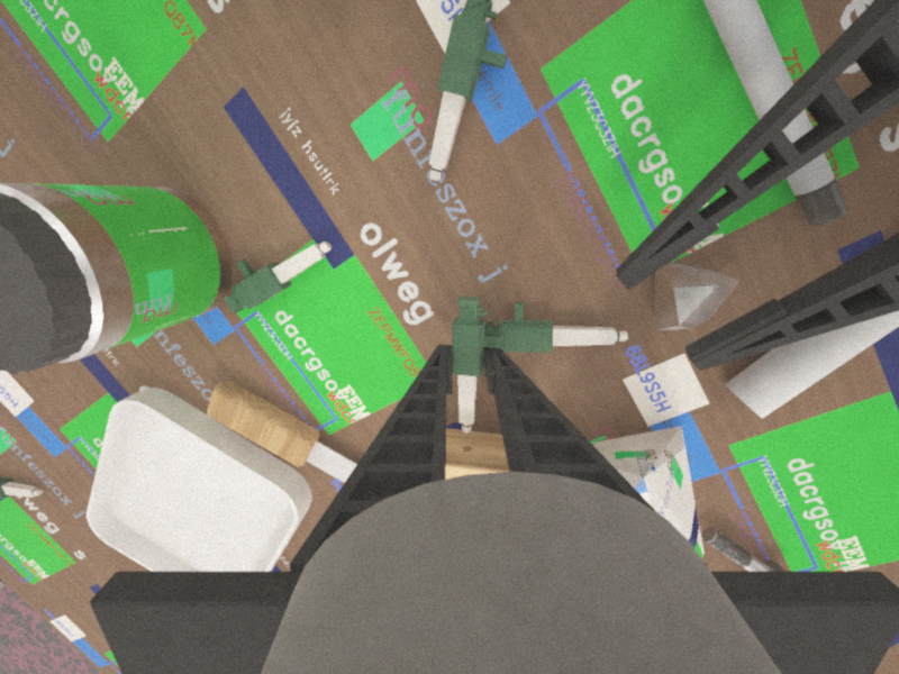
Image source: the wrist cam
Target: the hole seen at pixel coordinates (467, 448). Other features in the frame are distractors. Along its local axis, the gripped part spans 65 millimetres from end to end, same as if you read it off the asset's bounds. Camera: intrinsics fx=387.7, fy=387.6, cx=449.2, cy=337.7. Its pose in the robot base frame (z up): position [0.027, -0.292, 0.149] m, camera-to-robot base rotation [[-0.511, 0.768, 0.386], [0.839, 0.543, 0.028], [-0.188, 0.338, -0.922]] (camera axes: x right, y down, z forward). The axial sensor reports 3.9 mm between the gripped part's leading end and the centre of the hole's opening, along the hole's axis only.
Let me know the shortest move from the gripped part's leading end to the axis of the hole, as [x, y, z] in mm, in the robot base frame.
[-0.9, 1.6, 8.0]

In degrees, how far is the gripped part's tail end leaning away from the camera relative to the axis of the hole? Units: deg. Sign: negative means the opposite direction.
0

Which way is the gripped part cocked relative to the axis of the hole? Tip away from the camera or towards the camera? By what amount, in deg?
0°

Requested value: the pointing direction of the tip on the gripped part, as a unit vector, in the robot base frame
[0.85, 0.52, 0.00]

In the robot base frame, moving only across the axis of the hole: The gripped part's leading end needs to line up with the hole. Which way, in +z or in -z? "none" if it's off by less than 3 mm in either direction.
+z

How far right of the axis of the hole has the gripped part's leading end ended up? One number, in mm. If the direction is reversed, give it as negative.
-0.7

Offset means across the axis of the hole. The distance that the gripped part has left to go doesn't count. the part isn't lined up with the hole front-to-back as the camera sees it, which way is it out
back, away from the camera

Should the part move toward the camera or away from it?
toward

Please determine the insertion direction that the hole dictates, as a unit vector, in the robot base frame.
[0.85, 0.52, 0.00]

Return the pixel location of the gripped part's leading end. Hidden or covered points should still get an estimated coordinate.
[466, 430]

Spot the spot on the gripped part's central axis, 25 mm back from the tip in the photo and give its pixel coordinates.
[467, 383]

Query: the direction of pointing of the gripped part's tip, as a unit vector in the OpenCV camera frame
[0.00, 0.94, 0.34]

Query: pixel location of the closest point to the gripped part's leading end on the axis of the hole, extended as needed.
[468, 441]

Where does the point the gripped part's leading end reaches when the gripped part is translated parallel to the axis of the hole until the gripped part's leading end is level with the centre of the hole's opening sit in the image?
[466, 437]
